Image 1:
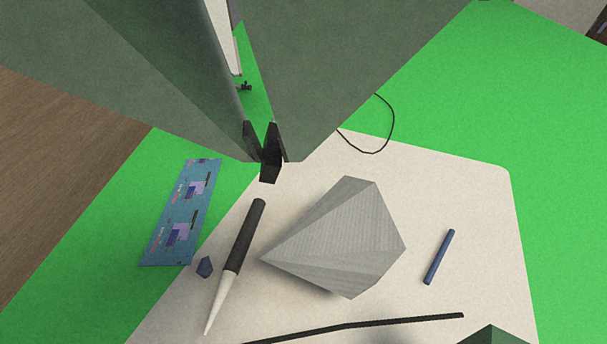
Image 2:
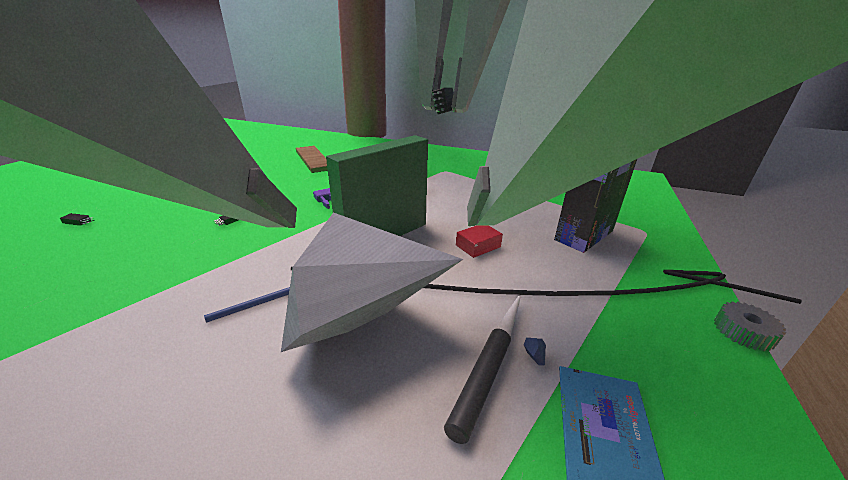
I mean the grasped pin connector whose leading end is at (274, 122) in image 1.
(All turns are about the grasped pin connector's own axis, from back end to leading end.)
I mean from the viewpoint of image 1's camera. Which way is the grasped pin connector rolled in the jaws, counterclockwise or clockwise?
clockwise

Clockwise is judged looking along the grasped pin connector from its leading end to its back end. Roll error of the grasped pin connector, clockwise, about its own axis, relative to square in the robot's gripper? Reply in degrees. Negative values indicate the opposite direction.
-19

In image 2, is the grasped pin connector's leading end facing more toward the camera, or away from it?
toward
